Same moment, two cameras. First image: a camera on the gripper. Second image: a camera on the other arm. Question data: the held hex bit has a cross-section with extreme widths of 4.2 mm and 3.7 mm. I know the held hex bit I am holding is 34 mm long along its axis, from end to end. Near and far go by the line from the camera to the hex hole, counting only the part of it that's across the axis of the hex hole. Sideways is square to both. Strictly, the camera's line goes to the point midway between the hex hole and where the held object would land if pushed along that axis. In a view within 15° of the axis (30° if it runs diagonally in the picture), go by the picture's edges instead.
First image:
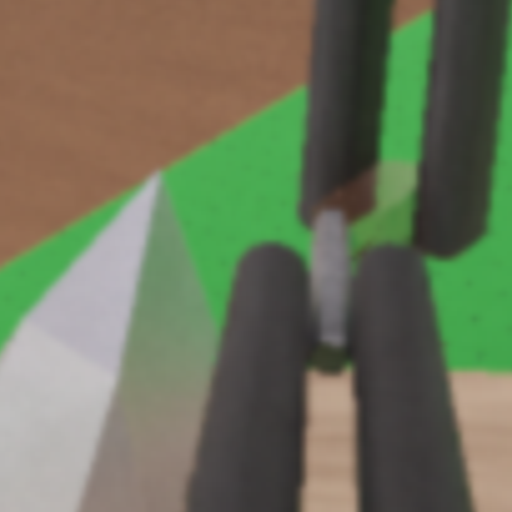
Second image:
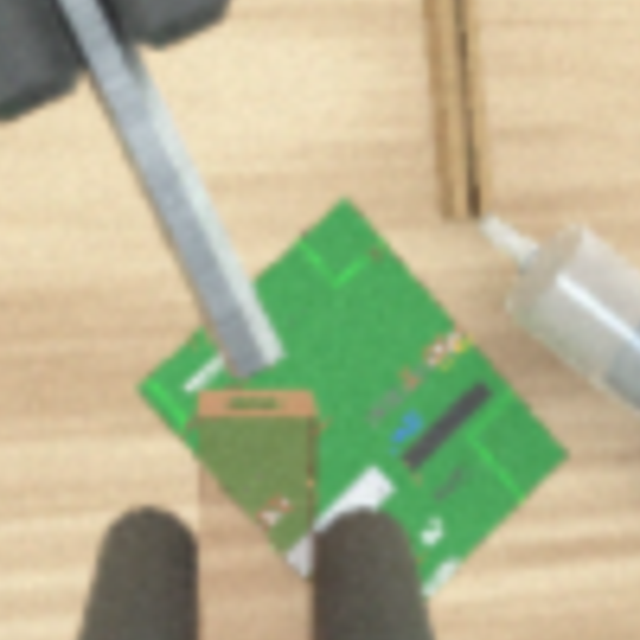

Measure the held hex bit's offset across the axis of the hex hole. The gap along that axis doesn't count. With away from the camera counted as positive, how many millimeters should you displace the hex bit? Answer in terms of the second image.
3.5 mm

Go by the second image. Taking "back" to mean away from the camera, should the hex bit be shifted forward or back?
back

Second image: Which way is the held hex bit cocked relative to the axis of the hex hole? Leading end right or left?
Right

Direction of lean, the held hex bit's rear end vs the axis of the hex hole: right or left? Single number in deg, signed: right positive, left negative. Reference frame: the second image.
-25

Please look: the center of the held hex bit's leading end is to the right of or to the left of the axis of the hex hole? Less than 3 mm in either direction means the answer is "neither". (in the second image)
neither

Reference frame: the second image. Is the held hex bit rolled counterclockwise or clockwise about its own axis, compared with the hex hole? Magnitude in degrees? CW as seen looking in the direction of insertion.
Unclear from this view: probably between 30° clockwise and 6° counterclockwise. I'd look again from closer, or from another side.
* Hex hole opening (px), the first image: [342, 244]
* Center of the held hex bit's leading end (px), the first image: [331, 224]
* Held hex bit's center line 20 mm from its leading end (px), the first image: [330, 294]
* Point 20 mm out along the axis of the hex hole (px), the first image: [264, 302]
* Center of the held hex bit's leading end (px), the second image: [257, 368]
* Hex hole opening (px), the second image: [256, 403]
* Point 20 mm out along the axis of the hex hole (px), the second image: [255, 133]
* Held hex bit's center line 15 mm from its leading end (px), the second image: [167, 179]
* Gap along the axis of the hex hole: 3.4 mm
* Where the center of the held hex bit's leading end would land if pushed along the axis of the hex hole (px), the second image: [257, 415]
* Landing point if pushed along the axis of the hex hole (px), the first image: [343, 216]

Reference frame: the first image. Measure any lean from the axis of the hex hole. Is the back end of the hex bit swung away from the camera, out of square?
No

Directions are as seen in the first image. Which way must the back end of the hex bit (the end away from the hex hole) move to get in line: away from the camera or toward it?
Away from the camera
